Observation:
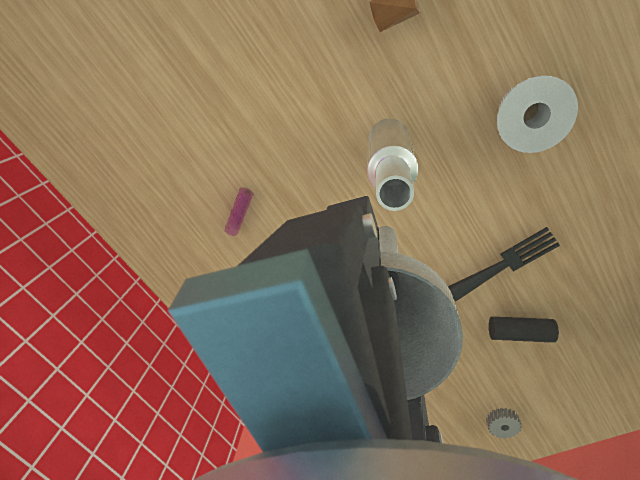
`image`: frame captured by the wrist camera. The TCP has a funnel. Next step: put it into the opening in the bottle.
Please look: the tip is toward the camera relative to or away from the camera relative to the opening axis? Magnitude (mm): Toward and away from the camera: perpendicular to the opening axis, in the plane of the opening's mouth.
5 mm away
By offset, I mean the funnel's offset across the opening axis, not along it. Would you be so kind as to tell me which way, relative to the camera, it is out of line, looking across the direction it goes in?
Away from the camera
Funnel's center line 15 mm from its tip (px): (384, 249)
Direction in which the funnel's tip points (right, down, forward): [0.15, -0.34, 0.93]
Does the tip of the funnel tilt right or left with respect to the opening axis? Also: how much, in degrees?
1° right
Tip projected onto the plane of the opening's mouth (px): (383, 204)
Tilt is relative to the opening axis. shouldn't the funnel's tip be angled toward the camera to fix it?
yes
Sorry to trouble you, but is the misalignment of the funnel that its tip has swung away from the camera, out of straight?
Yes
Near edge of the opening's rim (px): (394, 178)
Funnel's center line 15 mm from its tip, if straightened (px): (385, 253)
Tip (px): (385, 236)
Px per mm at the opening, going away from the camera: 1.9
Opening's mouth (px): (395, 193)
